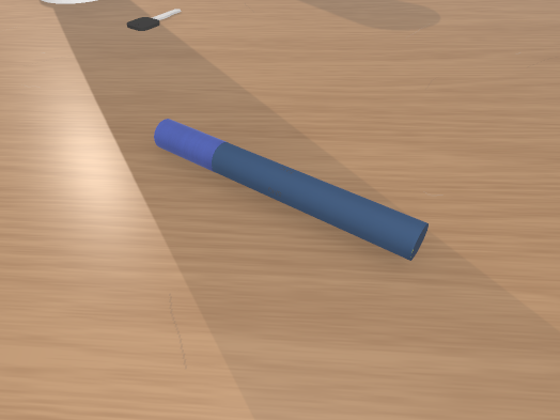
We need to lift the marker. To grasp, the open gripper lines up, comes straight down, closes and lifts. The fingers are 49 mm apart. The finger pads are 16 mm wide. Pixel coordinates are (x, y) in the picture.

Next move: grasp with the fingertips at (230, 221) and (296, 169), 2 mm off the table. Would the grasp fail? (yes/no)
no
